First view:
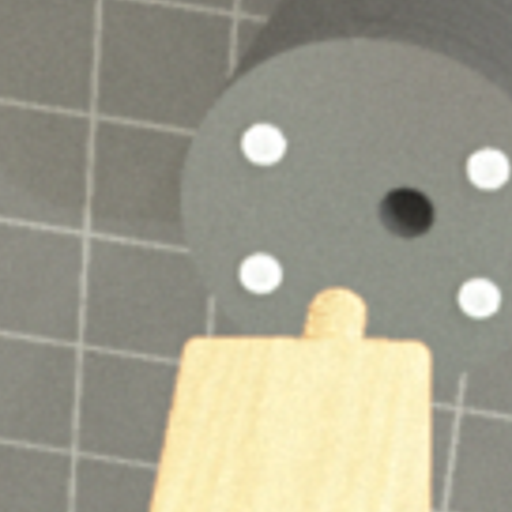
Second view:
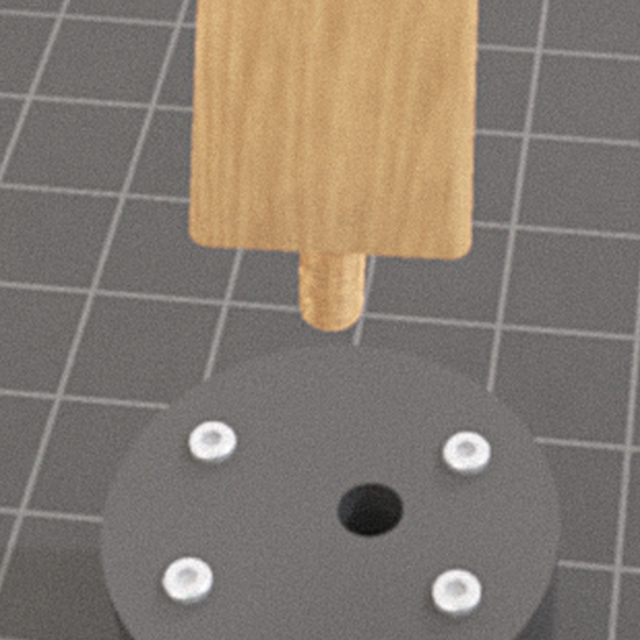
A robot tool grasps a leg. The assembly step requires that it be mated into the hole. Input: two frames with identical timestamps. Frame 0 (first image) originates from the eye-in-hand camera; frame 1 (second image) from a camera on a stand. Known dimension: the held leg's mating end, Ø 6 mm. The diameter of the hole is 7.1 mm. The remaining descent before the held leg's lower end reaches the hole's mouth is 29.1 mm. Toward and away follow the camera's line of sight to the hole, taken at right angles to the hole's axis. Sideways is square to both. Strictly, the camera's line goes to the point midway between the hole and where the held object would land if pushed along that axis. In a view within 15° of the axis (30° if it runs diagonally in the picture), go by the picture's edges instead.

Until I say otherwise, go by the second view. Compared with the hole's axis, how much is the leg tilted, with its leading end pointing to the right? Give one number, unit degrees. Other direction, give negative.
-4
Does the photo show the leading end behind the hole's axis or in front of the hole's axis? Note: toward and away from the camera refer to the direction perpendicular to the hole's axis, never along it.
behind
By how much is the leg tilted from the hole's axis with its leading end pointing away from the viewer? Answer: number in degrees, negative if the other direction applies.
4
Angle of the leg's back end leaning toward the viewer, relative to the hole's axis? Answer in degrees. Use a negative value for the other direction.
4
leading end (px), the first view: [337, 311]
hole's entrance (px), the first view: [406, 212]
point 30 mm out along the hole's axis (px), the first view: [359, 337]
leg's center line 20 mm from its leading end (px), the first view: [313, 424]
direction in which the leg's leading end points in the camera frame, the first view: [-0.02, -0.43, 0.90]
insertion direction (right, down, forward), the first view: [0.06, -0.37, 0.93]
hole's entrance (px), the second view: [370, 509]
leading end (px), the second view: [330, 307]
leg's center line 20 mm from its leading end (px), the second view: [335, 166]
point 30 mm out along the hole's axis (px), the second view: [356, 321]
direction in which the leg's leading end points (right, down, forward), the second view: [-0.07, 0.60, 0.80]
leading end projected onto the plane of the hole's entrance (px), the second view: [346, 490]
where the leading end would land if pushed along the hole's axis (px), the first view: [385, 192]
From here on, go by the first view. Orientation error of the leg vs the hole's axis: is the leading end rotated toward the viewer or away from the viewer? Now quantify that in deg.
2° toward
